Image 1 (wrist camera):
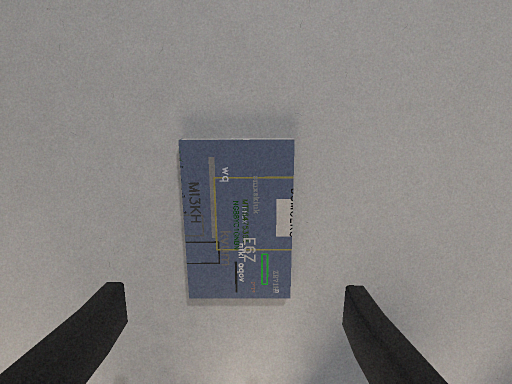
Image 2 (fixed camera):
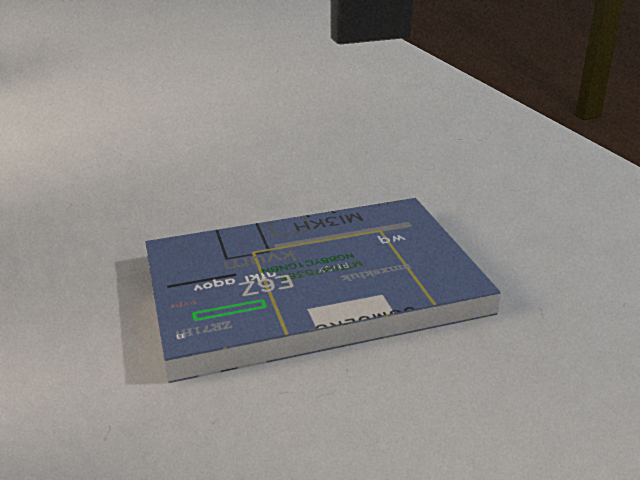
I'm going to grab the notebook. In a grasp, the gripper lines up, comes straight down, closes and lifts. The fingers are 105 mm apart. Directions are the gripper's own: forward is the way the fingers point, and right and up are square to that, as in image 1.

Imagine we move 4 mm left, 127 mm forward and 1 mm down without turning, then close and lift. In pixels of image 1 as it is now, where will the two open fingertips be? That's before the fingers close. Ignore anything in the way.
[179, 216] and [301, 218]

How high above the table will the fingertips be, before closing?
4 mm

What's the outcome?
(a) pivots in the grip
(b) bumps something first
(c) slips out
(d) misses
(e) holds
e

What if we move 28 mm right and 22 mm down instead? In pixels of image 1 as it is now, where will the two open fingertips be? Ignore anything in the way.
[185, 342] and [395, 345]

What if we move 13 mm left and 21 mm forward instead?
[116, 279] and [309, 282]

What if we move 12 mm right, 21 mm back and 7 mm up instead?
[134, 319] and [388, 322]

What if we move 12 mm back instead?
[114, 320] and [351, 323]
